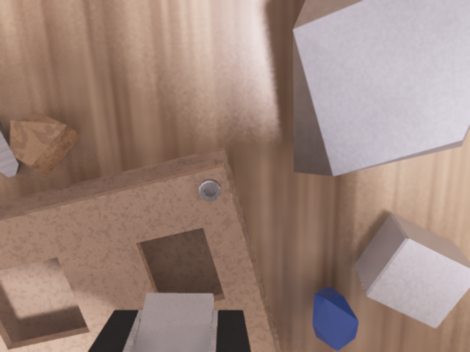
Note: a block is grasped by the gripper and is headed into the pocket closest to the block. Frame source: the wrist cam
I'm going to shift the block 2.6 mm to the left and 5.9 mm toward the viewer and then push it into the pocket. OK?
No. Tilt the block's tail end 13° toward the viewer, pivoting on its leading end. Twist it 15° anticlockwise, as seen from its tail end. Then make that move, and slide it straight in.

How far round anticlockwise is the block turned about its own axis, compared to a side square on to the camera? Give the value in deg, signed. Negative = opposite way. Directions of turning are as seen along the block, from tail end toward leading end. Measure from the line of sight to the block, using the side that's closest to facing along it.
+8

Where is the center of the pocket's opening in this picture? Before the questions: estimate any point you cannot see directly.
[181, 271]

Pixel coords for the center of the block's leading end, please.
[182, 319]

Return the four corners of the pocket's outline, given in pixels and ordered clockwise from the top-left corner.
[135, 243], [202, 227], [225, 299], [161, 312]

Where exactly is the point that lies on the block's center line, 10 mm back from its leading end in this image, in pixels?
[178, 349]

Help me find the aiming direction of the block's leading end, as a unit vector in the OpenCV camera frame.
[0.01, -0.56, 0.83]

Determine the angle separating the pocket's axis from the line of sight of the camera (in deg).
32°

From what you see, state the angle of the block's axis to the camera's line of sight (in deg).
50°

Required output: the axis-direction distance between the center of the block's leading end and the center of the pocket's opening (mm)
15.1 mm

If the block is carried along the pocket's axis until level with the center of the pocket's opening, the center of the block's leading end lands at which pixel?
[187, 289]
